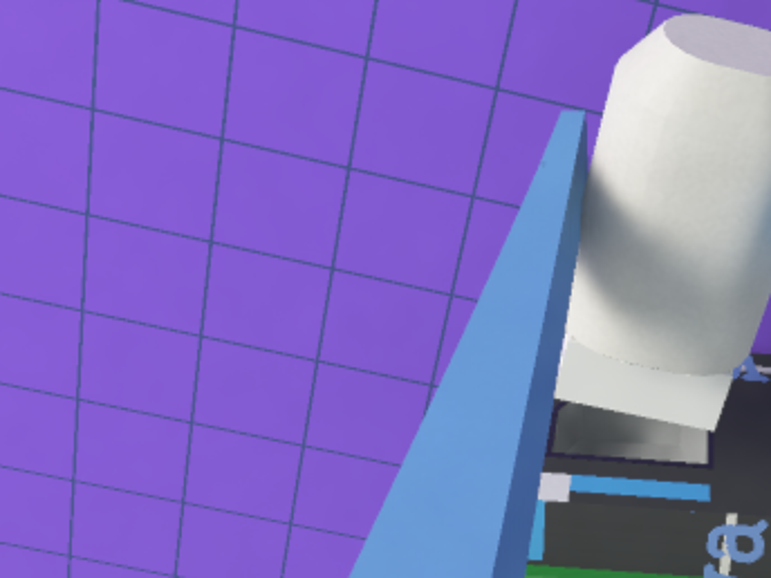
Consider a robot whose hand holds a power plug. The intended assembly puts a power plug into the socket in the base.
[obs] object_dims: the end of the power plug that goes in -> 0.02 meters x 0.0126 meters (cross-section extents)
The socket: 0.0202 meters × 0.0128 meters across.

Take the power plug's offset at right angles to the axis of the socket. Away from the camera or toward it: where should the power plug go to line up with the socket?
Away from it
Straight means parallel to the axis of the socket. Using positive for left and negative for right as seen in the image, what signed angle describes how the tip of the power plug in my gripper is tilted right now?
9°
